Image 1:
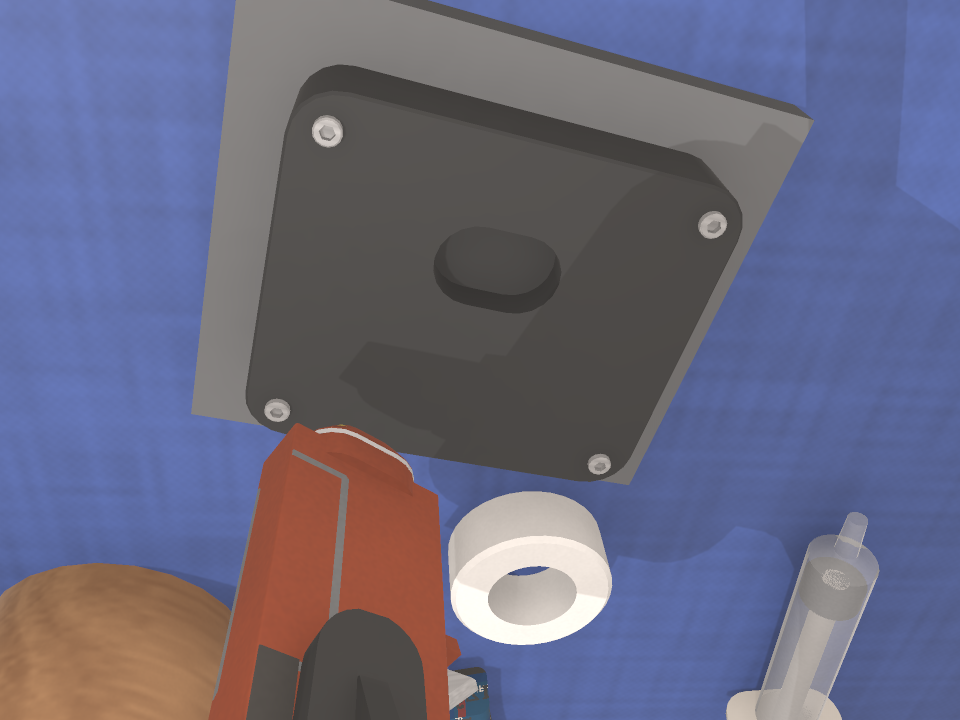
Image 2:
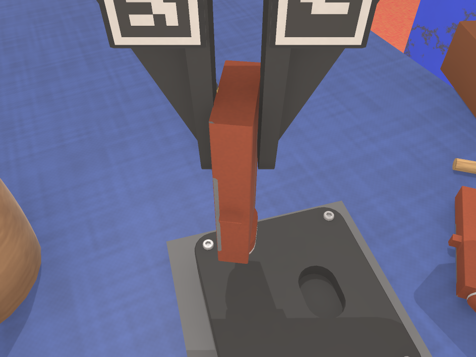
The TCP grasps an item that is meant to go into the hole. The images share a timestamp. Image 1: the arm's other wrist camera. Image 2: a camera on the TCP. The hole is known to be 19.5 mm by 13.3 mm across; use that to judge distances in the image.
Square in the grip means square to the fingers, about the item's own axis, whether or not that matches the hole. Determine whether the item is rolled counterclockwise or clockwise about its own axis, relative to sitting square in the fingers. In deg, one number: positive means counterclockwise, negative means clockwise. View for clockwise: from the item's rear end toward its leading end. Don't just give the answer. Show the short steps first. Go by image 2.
Across its leading end, its midline runs from (225, 238) to (250, 241)
Square in the fingers, that would run from (225, 240) to (250, 240)
So it's rolled about 7° clockwise
Final answer: -7

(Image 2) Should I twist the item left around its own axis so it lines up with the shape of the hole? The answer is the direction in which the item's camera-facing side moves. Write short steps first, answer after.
Across its leading end, its midline runs from (225, 238) to (250, 241)
Matched to the hole, that would run from (225, 243) to (249, 237)
So it's rolled about 22° left
Final answer: No

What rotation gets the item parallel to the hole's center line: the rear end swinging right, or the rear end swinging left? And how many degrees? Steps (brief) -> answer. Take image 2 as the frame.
Leading end at (237, 240)
50 mm back along its center line: (237, 117)
If it were straight, that would be at (234, 117)
The difference has a component of 2.9 px right
At about 4.33 px/mm, that's 2.9 / 4.33 = 0.7 mm
Its rear end leans asin(0.7 / 50) = 1° that way, so its leading end points left
Final answer: Left, 1°

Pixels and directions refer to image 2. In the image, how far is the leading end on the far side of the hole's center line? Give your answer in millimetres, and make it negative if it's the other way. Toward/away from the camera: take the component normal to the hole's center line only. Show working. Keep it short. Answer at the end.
Image 2: leading end at (237, 240), hole at (321, 291)
Image 1: leading end at (355, 453), hole at (497, 271)
Let g be the gap along the axis, d the offset away from image 2's camera, and s the offset to the right in image 2
s ≈ -29.1 mm
In image 2 it looks 6.2 mm out along the axis: 0.48 g + 0.86 d + 0.19 s = 6.2
In image 1 it looks 21.5 mm out along the axis: 0.48 g - 0.69 d - 0.54 s = 21.5
Solving: g = 17.6 mm, d = 3.8 mm
Final answer: +3.8

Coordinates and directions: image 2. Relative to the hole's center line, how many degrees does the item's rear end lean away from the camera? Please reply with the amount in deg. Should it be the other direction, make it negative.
0

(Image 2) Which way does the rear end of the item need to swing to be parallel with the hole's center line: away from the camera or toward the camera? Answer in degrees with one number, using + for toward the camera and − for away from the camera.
0
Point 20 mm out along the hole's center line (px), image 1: (512, 344)
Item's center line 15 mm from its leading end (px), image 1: (349, 528)
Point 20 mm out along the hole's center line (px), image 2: (330, 260)
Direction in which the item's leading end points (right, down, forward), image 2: [0.00, 0.68, 0.74]
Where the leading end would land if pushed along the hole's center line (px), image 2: (238, 268)
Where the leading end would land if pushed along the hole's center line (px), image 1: (360, 381)

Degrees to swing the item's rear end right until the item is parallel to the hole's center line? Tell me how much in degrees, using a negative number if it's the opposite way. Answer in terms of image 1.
0
